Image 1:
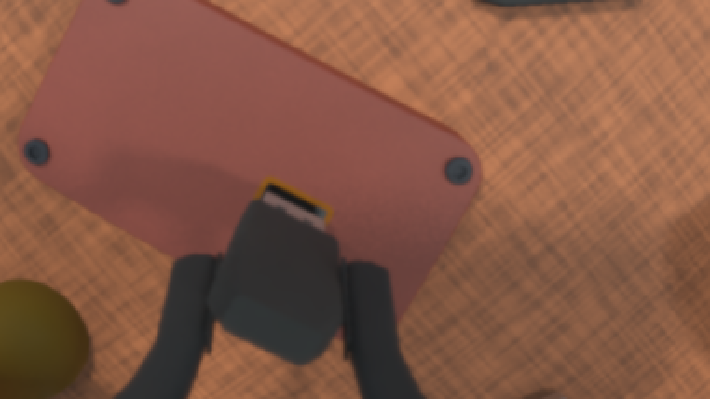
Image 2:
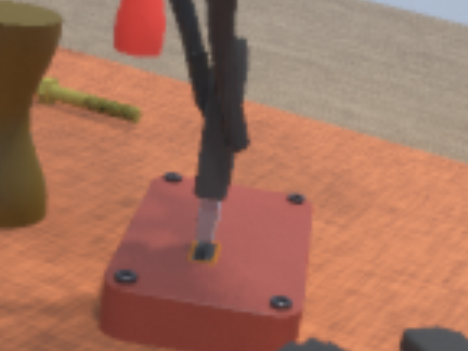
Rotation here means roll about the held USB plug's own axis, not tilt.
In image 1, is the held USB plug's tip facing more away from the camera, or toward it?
Away
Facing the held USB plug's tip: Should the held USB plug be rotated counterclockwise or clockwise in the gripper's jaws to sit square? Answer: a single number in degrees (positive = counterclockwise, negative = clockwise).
-25
